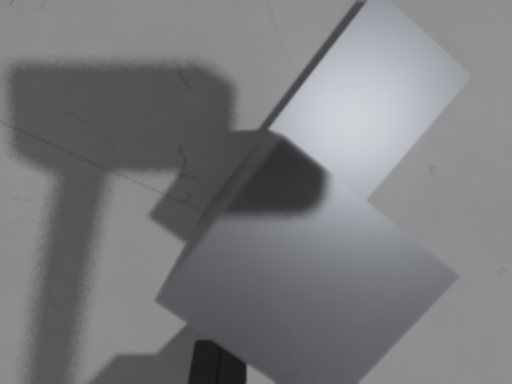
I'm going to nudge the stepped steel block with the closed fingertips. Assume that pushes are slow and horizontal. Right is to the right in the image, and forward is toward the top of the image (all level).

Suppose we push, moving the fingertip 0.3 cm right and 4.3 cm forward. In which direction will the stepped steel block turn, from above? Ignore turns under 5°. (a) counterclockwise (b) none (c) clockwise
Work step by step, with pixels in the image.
The push goes from (221, 353) to (229, 221).
In the image, it goes mostly up.
The center of mass is at (304, 203). Projected to the push's height, it's at (297, 192).
The push's line passes left of the center of mass.
Pushing up, left of the center of mass, turns it clockwise.
Answer: c

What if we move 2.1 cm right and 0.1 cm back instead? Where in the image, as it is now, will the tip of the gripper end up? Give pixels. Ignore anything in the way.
(289, 357)

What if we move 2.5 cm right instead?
(302, 353)
